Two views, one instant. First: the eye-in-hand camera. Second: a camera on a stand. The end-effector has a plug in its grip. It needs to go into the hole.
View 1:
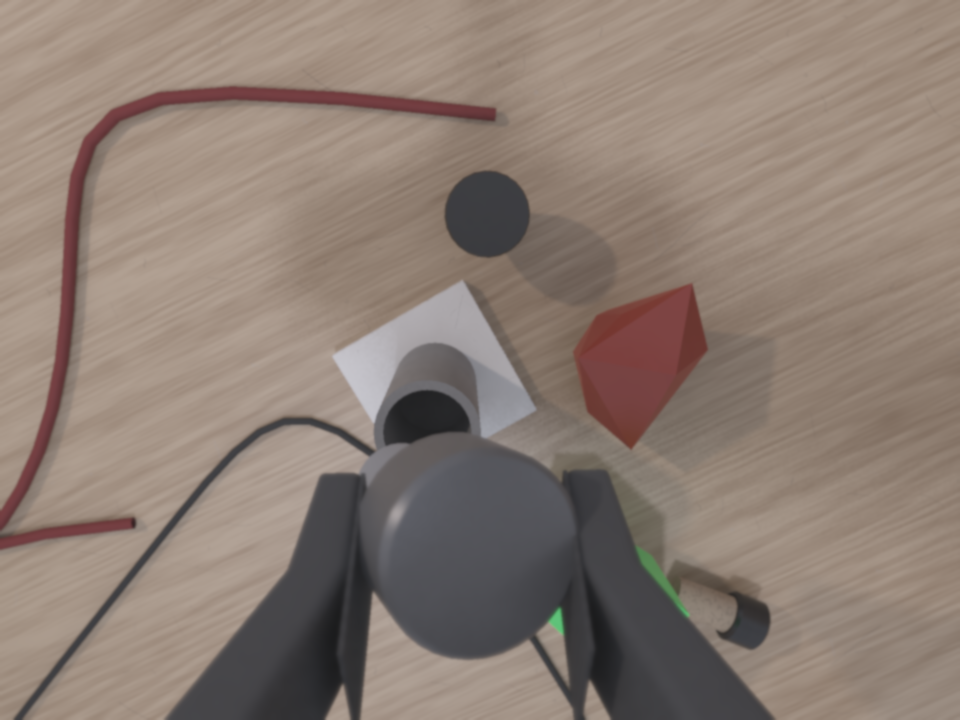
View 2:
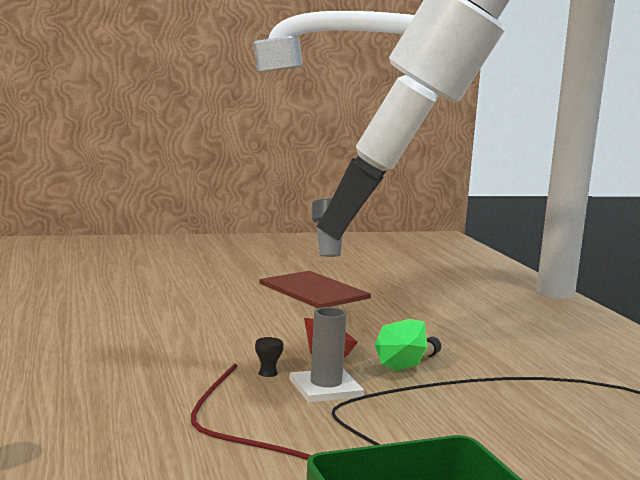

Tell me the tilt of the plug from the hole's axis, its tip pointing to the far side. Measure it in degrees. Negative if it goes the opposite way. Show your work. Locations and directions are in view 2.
If it were straight, the plug would be seen about 76° from end-on
It's seen about 96° from end-on
Its rear end leans 96 - 76 = 20° to the far side, so its tip points to the near side
So: -20
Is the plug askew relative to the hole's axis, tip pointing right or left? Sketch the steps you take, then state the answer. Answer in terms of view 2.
Tip at (330, 255)
30 mm back along its center line: (330, 216)
If it were straight, that would be at (332, 217)
The difference has a component of 2.2 px left
At about 1.32 px/mm, that's 2.2 / 1.32 = 1.7 mm
Its rear end leans asin(1.7 / 30) = 3° that way, so its tip points right
So: right
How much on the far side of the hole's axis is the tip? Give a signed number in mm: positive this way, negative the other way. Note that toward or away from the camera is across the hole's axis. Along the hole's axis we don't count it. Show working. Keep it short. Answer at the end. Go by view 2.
View 2: tip at (330, 255), hole at (330, 312)
View 1: tip at (399, 488), hole at (427, 432)
Let g be the gap along the axis, d the offset away from view 2's camera, and s the offset to the right in view 2
s ≈ -2.8 mm
In view 2 it looks 42.6 mm out along the axis: 0.95 g + 0.31 d = 42.6
In view 1 it looks -3.3 mm across the axis (right is positive): 0.95 d + 0.3 s = -3.3
Solving: g = 45.7 mm, d = -2.6 mm
So: -2.6
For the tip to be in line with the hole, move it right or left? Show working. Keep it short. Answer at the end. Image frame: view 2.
Tip at (330, 255), hole at (330, 312)
Gap along the axis ≈ 45.7 mm
Pushed straight in, it lands at (326, 312)
Its miss has a component of 3.7 px left
Scale that way ≈ 1.29 px/mm
Offset = 3.7 / 1.29 = 2.9 mm
So: right
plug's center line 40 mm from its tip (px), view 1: (482, 552)
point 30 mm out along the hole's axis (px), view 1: (420, 473)
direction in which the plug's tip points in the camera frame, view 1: [-0.36, -0.07, 0.93]
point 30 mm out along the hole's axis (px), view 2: (332, 274)
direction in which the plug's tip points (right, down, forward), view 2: [0.00, 0.99, -0.13]
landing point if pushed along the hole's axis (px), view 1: (414, 422)
